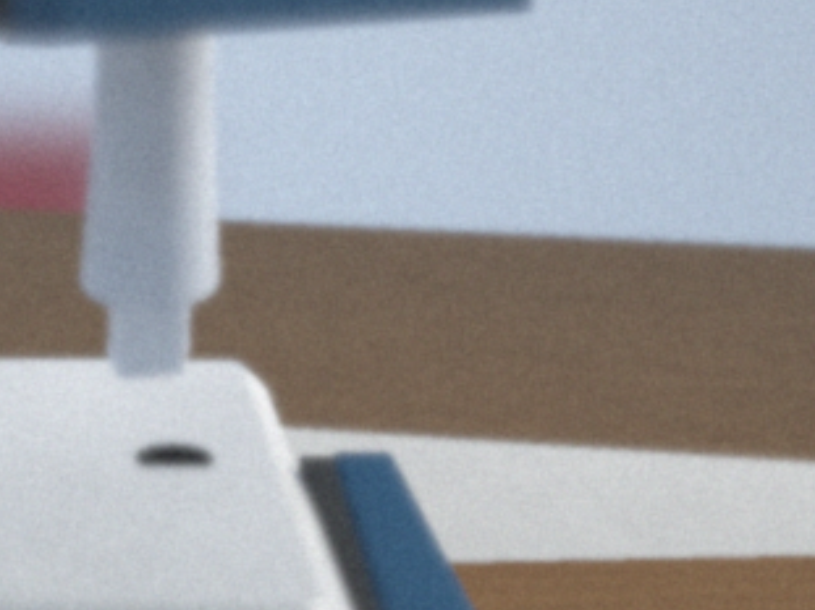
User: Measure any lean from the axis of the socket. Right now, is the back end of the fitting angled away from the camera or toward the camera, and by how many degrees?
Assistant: Toward the camera, 21 degrees
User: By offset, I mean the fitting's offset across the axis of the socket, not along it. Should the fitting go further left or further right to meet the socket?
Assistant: right
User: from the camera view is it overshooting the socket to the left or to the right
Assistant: to the left
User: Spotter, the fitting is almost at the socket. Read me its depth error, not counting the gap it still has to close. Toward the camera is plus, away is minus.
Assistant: +6 mm
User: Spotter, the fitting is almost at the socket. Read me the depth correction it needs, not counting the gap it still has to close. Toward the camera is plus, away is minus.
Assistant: -6 mm
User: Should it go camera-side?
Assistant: No.
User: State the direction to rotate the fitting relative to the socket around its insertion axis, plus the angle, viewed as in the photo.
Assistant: clockwise, 9°
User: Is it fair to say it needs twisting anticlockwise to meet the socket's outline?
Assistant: No
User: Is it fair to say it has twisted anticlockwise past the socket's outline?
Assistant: Yes
